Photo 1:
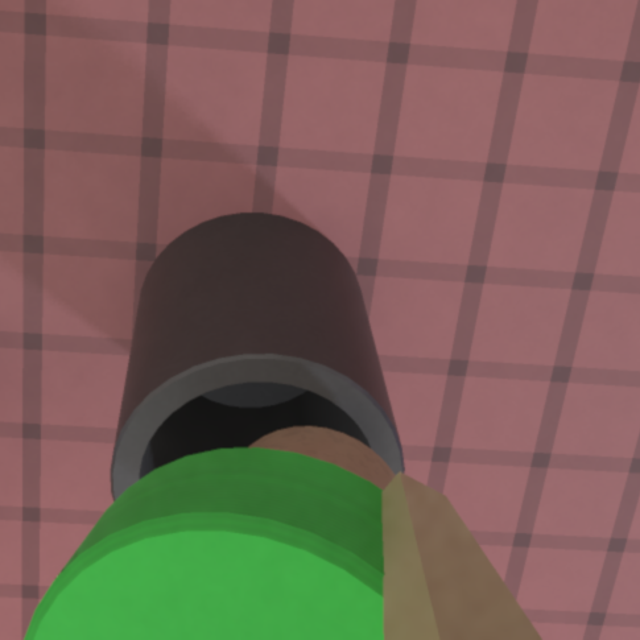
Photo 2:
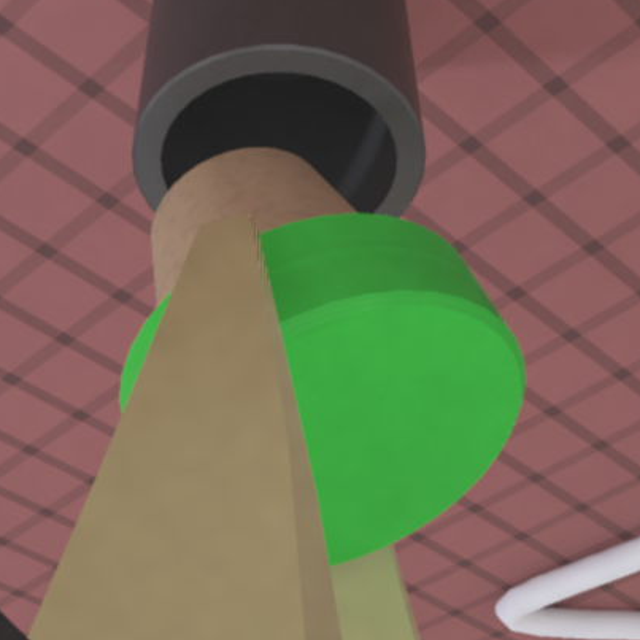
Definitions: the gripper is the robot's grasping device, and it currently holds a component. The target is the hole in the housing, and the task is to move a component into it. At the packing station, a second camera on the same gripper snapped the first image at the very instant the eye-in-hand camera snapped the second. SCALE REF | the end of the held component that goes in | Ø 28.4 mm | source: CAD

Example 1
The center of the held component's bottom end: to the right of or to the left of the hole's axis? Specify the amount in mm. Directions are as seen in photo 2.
4.5 mm left
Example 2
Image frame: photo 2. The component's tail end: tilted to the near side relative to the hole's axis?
Yes
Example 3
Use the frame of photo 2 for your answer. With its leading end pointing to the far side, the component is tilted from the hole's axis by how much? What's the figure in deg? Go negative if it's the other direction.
5
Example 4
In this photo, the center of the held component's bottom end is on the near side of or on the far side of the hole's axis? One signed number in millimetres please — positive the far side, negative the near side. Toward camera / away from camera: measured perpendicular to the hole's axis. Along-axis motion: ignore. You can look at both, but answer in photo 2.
4.7
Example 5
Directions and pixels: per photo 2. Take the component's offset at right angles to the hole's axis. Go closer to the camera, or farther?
Closer.
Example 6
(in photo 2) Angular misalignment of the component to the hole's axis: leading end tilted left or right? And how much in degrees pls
18° left
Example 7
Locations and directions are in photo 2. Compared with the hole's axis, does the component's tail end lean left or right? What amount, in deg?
18° right
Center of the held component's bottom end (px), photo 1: [315, 515]
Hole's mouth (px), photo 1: [258, 482]
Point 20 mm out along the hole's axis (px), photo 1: [263, 614]
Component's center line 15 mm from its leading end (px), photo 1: [289, 591]
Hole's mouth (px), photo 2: [279, 166]
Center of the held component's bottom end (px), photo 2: [240, 222]
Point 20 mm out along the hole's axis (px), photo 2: [279, 288]
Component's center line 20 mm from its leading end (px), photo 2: [293, 336]
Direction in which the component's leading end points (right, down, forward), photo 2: [-0.32, -0.59, 0.74]
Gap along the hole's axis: 5.1 mm
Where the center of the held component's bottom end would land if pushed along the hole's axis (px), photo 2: [241, 193]
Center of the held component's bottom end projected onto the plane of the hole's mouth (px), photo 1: [311, 486]
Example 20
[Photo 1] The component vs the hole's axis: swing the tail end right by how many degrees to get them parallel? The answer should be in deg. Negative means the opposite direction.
14
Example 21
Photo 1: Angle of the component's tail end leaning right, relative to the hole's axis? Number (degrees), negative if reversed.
-14
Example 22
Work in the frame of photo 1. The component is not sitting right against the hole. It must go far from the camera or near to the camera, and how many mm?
Near to the camera, by 1.2 mm.
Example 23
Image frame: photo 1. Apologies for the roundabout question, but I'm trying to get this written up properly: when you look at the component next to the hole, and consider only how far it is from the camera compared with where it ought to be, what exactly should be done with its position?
Move it closer to the camera
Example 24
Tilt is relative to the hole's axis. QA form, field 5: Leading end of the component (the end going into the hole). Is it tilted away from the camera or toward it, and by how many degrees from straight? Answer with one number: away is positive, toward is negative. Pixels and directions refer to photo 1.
13°
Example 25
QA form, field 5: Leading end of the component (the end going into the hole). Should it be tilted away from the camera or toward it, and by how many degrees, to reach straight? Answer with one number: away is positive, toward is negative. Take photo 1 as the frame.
-13°
